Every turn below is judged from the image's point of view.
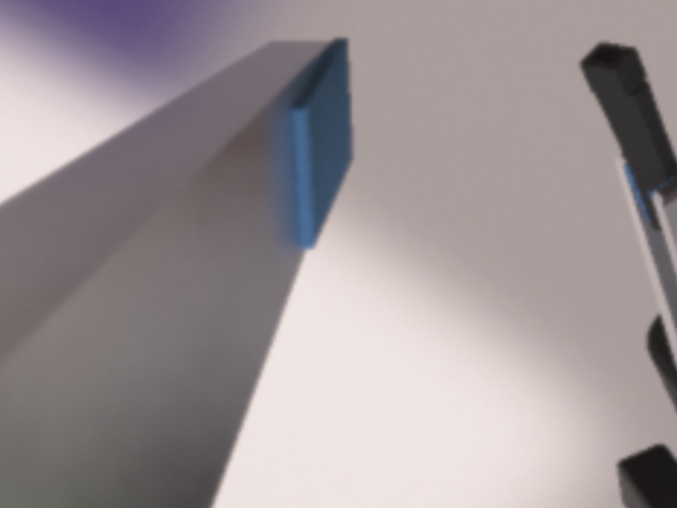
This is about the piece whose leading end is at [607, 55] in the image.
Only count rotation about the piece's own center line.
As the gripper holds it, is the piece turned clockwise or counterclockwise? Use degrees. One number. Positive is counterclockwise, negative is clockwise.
24.5
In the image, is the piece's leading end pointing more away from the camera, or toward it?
Toward
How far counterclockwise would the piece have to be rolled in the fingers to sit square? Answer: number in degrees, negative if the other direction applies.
-24.5
